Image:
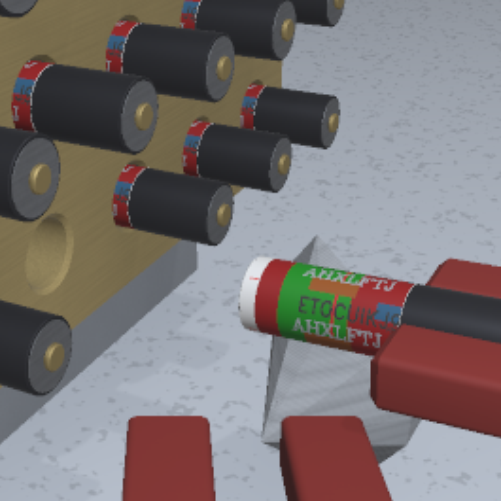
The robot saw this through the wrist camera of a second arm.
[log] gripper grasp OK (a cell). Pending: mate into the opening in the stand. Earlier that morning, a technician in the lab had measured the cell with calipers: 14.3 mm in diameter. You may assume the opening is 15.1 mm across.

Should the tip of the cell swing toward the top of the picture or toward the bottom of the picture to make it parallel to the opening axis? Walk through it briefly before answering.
Tip at x=253, y=292
30 mm back along its center line: x=406, y=322
If it were straight, that would be at x=407, y=328
The difference has a component of 5.5 px toward the top of the picture
At about 5.62 px/mm, that's 5.5 / 5.62 = 1.0 mm
Its rear end leans asin(1.0 / 30) = 2° that way, so its tip points toward the bottom of the picture
Answer: Up

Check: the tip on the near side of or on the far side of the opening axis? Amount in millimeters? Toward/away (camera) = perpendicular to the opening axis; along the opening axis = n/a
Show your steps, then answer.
Tip at x=253, y=292, opening at x=50, y=254
Gap along the axis ≈ 43.3 mm
Pushed straight in, it lands at x=63, y=248
Its miss has a component of 11.6 px to the far side
Scale that way ≈ 2.57 px/mm
Offset = 11.6 / 2.57 = 4.5 mm
Answer: 4.5 mm to the far side

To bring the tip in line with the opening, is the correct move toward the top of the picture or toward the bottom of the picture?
Down

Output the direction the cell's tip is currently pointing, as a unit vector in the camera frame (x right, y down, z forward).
[-0.87, -0.16, 0.47]

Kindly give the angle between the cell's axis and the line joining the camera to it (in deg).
67
